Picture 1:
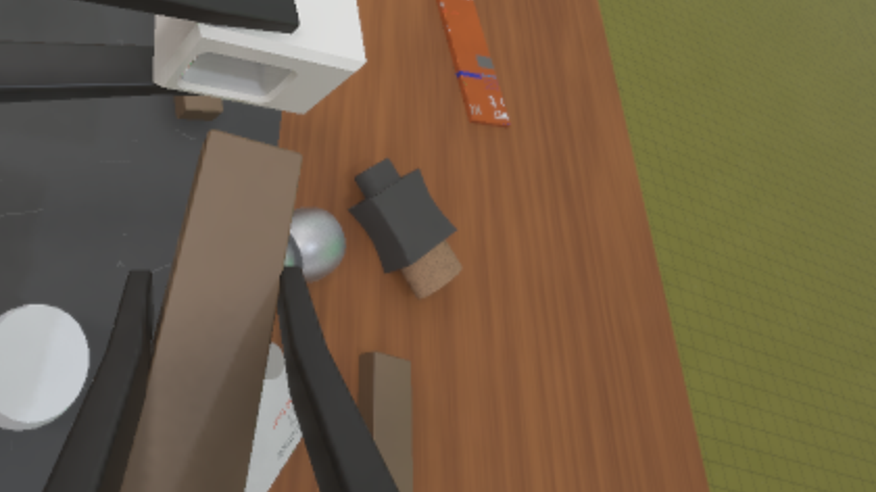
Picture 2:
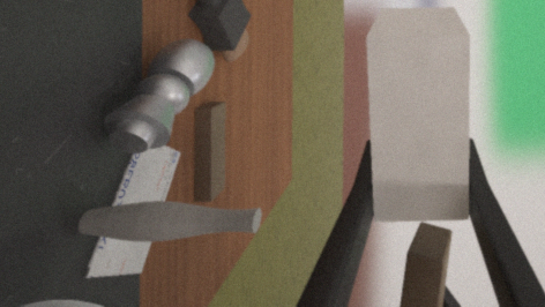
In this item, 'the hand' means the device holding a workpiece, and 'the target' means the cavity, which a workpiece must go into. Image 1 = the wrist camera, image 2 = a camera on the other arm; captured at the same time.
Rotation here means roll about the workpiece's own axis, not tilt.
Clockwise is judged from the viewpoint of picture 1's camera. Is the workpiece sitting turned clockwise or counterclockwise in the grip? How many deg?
clockwise, 10 deg
